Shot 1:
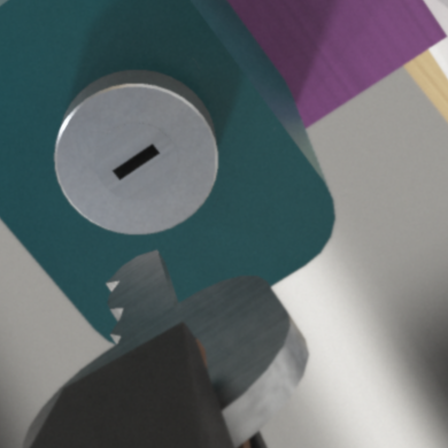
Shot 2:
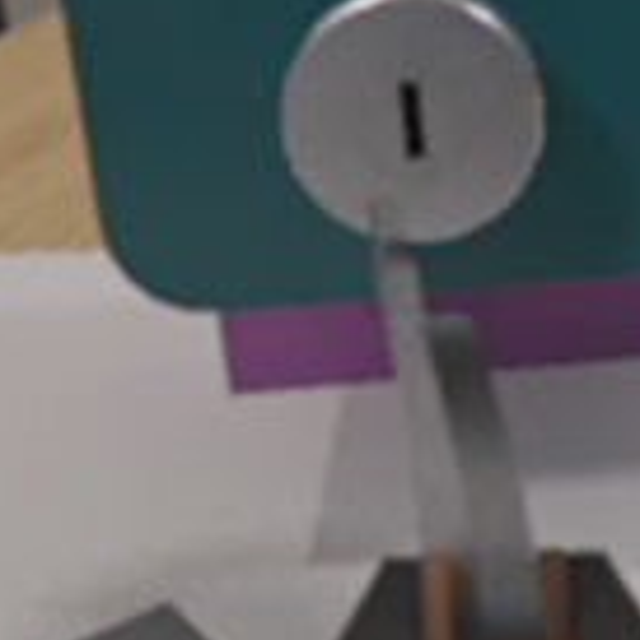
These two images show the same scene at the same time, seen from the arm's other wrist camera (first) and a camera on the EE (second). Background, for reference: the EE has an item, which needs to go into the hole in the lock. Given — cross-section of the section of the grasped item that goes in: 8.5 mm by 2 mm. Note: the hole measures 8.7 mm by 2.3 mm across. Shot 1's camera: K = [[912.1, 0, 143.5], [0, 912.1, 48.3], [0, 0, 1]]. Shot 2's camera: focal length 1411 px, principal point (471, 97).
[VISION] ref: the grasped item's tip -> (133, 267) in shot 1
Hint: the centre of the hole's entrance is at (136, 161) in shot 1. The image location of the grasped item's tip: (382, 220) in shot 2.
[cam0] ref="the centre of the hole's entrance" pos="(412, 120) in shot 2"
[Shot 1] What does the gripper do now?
Swing the item's rear end 4° left and 15° to the far side, pivoting on its tip. Twist it 4° counterclockwise, as seen from its rear end. Move the item 0.8 mm left and 0.9 mm to the near side. Then slide it straight in.
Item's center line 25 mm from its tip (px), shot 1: (145, 328)
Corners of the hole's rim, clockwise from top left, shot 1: (112, 170), (152, 143), (160, 153), (119, 180)
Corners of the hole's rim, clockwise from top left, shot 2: (397, 82), (418, 80), (426, 157), (406, 159)
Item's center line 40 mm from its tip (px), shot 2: (462, 552)
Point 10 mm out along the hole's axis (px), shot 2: (408, 144)
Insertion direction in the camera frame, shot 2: [0.00, -0.23, 0.97]
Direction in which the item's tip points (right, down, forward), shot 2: [-0.18, -0.42, 0.89]
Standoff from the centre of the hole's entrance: 33.6 mm
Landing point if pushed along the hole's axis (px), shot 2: (401, 122)
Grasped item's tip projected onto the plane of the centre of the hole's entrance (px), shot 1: (140, 167)

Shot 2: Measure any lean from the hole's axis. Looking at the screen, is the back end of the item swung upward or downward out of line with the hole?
downward

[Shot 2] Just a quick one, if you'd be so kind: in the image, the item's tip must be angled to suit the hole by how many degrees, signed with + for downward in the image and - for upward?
+12°
